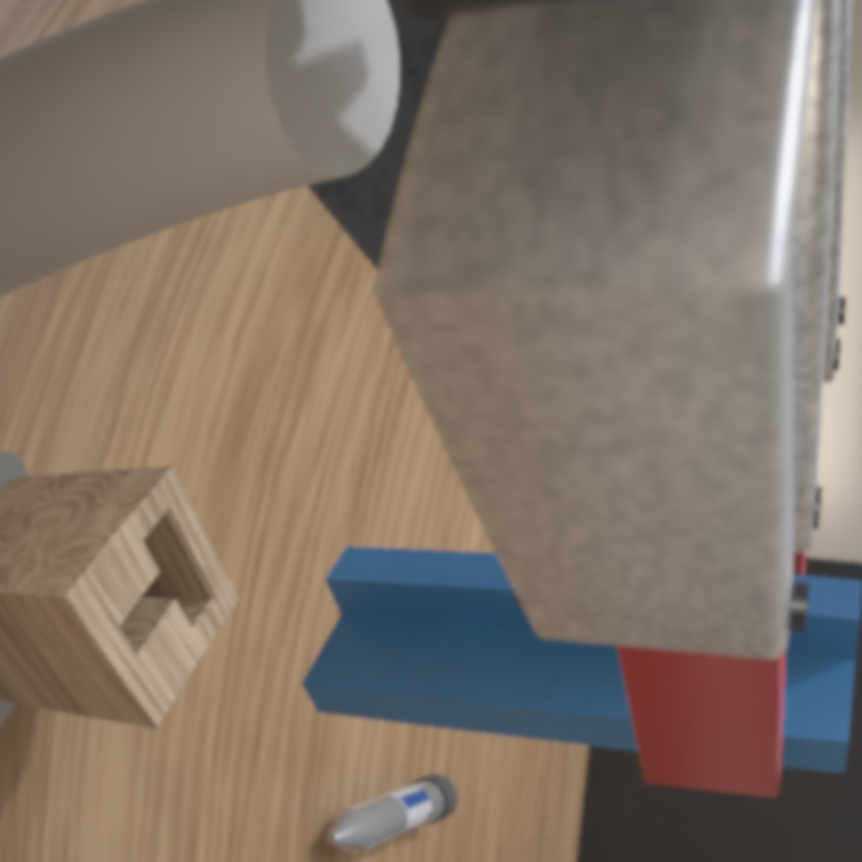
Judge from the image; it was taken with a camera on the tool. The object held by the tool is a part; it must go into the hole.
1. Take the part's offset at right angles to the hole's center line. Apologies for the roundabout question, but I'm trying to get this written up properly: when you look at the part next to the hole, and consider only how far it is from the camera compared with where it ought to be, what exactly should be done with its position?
Move it farther from the camera
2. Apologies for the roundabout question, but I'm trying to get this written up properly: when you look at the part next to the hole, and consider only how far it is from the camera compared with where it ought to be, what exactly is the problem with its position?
It's too close to the camera
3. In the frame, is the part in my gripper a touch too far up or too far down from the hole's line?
down
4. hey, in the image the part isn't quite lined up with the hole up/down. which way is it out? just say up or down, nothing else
down
